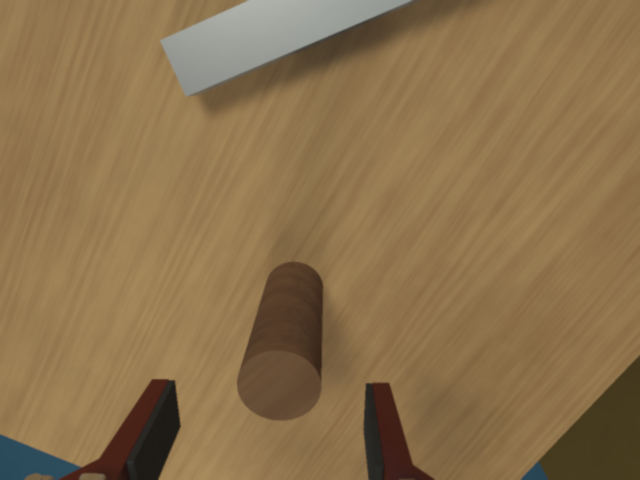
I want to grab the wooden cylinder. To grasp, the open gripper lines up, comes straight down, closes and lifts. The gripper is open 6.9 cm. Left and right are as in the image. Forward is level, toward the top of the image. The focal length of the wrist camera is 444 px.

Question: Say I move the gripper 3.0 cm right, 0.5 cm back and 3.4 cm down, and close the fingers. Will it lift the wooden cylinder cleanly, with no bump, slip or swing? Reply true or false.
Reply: false
